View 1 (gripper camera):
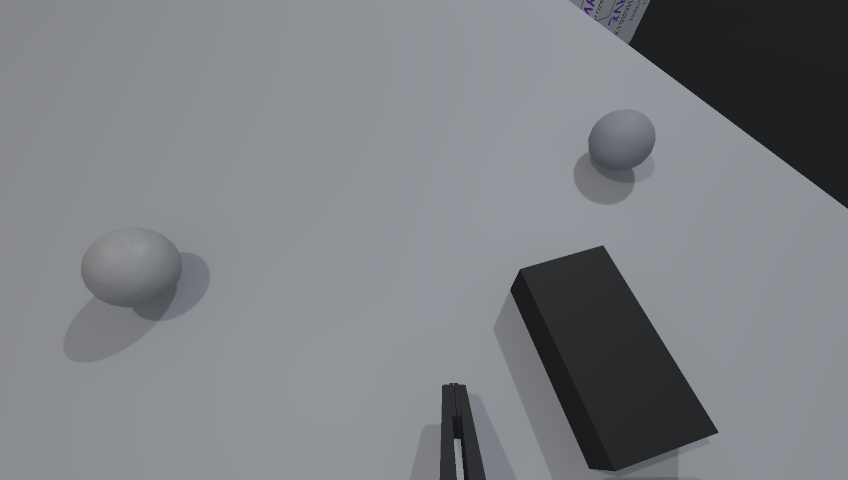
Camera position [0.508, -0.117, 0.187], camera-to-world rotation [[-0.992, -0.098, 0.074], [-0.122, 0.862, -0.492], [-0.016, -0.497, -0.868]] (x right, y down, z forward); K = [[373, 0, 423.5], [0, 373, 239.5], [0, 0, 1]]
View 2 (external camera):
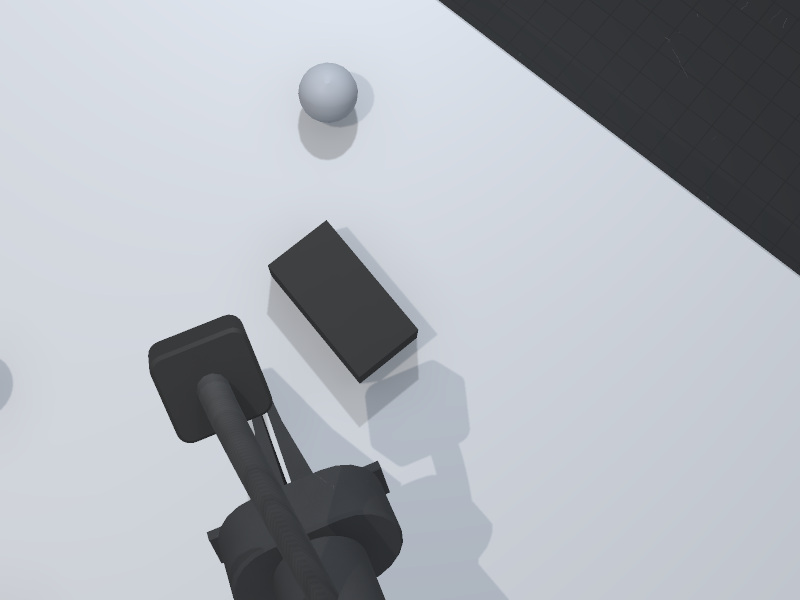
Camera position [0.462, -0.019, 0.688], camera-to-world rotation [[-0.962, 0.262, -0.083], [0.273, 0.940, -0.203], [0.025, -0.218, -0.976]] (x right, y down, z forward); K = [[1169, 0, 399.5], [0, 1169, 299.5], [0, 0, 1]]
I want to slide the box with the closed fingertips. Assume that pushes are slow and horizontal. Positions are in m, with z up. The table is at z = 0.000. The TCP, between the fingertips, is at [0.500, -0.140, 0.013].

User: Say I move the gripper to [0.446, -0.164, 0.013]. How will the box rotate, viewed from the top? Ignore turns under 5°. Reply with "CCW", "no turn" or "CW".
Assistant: no turn

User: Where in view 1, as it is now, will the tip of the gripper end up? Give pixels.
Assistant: [576, 354]

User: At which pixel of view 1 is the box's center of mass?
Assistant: [596, 349]

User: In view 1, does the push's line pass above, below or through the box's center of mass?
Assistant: Through it

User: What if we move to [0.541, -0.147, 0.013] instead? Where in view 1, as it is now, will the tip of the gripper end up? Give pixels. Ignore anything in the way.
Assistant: [363, 367]
